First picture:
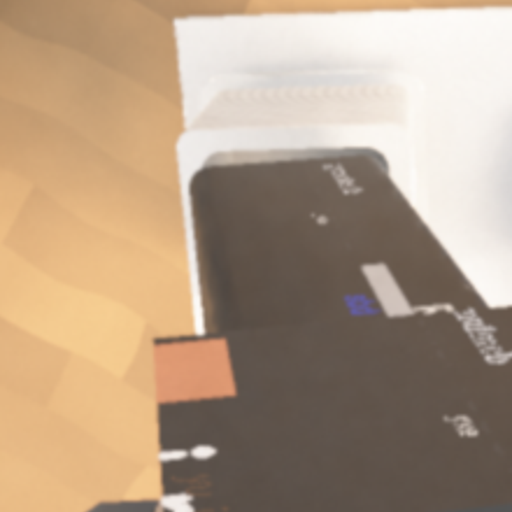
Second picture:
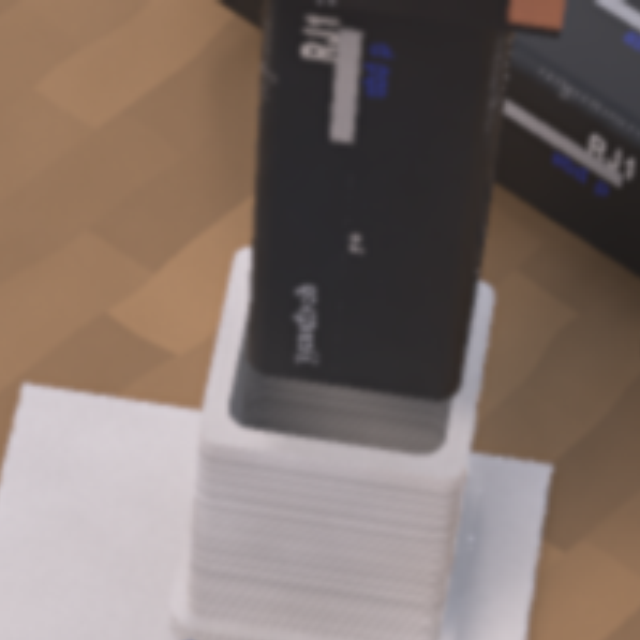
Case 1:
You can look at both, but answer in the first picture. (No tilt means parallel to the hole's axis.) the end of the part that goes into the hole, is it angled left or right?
left

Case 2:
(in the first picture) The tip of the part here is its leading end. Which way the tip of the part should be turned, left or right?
It should be turned to the right.

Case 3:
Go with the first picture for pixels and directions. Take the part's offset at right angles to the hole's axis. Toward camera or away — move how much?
1.2 mm away from the camera.

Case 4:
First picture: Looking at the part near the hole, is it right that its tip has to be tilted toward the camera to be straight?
Yes

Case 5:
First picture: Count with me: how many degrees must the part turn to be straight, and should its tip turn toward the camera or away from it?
4 degrees, toward the camera.
